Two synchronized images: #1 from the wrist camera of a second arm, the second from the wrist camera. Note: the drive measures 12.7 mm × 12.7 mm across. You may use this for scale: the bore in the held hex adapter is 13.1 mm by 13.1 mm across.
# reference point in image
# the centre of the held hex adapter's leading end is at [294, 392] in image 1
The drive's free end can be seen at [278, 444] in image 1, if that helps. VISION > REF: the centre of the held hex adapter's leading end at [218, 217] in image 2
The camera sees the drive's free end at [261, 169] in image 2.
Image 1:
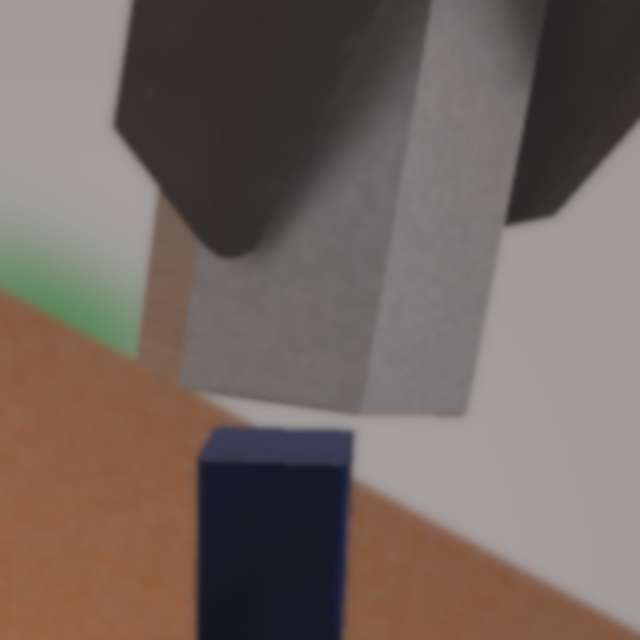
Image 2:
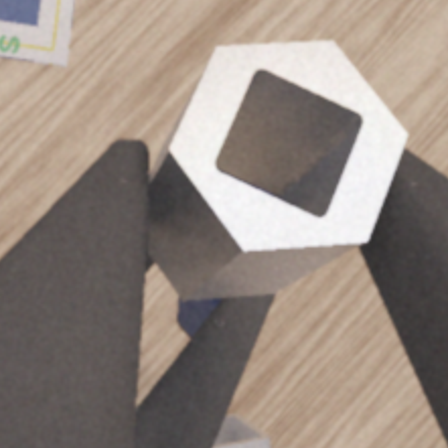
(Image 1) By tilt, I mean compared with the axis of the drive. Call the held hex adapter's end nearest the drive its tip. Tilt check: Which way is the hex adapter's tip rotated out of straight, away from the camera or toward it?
The tip is rotated 7° toward the camera.

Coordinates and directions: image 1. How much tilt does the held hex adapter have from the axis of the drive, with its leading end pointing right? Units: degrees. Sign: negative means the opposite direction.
-7

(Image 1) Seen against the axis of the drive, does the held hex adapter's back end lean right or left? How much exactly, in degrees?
right, 7°

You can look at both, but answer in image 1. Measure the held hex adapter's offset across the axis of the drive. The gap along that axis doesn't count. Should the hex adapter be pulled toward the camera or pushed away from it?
pushed

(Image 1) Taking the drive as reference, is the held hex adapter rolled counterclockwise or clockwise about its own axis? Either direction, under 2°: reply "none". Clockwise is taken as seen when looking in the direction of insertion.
counterclockwise
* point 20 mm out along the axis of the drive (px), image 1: [285, 204]
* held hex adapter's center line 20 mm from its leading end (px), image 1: [338, 119]
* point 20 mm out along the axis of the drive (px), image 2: [275, 125]
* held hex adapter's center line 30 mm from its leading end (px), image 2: [277, 155]
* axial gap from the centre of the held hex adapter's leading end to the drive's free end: 6.9 mm
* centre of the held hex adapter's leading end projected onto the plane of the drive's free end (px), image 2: [215, 228]
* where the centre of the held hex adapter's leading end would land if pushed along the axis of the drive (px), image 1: [291, 479]
